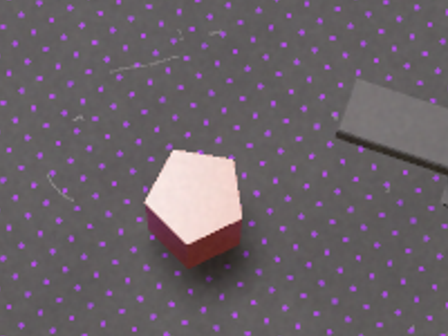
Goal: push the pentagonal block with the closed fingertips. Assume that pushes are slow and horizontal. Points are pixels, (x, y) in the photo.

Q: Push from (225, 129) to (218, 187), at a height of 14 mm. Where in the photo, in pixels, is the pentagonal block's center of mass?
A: (196, 208)

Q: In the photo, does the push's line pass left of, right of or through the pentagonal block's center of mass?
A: Right of it

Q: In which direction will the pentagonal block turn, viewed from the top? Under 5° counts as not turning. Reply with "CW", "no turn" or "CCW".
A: CW
